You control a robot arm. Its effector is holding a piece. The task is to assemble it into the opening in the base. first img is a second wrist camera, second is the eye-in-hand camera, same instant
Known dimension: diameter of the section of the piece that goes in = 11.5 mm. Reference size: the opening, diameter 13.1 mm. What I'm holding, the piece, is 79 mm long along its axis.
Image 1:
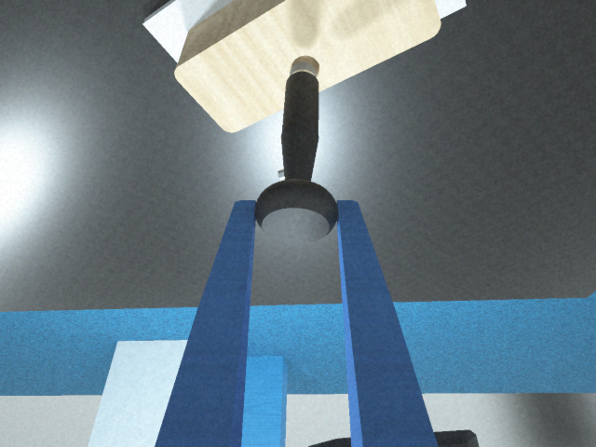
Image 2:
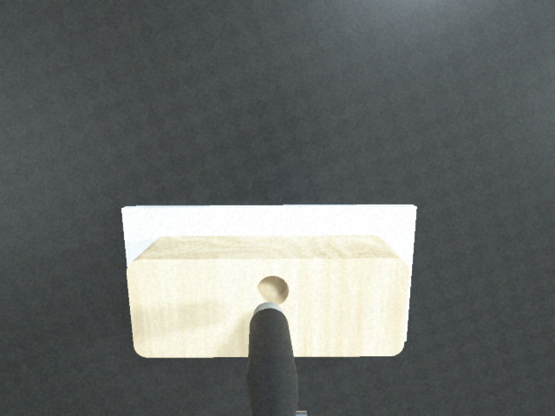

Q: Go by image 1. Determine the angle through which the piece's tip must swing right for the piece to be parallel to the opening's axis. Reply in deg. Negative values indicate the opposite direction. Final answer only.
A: -1

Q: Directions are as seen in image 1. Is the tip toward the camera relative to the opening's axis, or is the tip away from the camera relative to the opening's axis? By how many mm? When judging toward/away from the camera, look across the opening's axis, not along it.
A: 5 mm toward

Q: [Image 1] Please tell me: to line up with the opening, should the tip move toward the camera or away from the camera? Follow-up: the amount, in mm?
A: 5 mm away

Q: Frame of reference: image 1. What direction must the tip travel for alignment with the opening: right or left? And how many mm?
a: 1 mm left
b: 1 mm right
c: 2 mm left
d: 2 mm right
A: b

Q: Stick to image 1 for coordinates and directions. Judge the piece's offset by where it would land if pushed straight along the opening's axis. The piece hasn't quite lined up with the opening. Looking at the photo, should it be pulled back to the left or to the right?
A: It should be pulled back to the right.

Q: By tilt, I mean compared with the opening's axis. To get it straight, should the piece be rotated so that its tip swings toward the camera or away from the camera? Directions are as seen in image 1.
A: Away from the camera

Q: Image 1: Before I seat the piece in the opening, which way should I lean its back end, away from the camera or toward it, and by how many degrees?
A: Toward the camera, by 3 degrees.

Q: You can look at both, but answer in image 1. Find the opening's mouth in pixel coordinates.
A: (305, 69)

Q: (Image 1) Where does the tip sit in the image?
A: (303, 72)

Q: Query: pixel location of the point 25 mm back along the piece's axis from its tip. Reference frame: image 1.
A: (301, 112)

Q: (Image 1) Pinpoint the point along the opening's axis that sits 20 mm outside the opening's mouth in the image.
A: (305, 96)

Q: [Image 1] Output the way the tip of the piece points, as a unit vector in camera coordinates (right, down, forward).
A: [0.04, -0.84, 0.54]

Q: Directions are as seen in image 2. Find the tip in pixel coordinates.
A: (268, 315)

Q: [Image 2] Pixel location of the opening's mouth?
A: (272, 291)

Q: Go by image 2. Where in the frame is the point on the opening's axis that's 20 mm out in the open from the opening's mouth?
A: (272, 315)

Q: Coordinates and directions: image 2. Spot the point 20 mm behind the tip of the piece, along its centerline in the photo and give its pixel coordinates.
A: (270, 343)

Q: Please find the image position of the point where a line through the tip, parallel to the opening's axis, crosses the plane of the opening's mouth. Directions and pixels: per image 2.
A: (268, 302)

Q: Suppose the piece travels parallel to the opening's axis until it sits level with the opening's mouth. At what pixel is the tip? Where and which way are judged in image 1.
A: (303, 58)

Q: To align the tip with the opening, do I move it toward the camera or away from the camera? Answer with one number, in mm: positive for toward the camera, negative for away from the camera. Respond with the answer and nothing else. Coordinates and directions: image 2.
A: 5

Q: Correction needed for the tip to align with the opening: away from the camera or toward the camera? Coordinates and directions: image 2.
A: Toward
